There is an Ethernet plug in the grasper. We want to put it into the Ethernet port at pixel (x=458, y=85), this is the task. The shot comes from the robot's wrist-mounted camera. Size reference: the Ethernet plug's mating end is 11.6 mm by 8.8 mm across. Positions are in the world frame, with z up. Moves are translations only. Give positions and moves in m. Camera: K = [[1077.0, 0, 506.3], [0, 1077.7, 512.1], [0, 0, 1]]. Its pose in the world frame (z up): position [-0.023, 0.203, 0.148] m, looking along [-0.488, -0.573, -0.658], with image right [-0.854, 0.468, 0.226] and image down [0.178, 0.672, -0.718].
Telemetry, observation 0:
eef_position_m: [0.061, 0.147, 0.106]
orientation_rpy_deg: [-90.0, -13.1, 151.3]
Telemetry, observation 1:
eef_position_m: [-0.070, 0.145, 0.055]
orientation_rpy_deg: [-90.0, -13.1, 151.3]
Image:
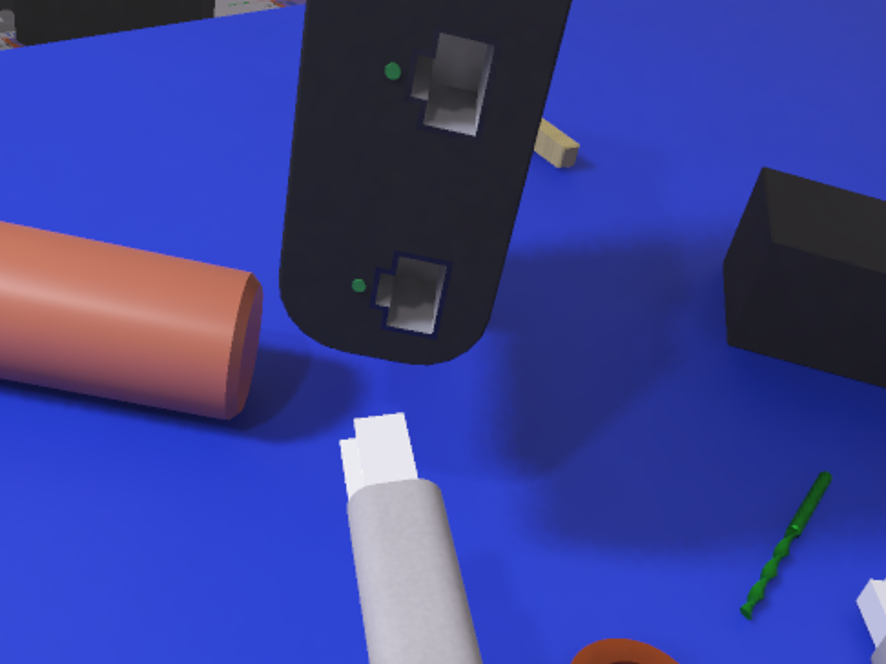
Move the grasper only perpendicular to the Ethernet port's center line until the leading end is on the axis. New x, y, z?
[-0.071, 0.146, 0.095]

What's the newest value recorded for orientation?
[-90.0, -13.1, 151.3]
